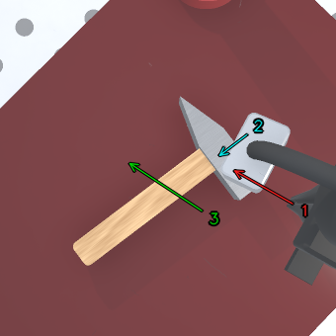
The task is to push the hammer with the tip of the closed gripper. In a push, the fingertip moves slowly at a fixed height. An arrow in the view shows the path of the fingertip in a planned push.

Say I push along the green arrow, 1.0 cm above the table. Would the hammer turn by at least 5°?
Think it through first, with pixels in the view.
The push goes from [201, 210] to [130, 163].
In the view, it goes mostly left.
The center of mass is at [214, 158].
The push's line passes below the center of mass.
Pushing left, below the center of mass, turns it clockwise.
Answer: Yes.
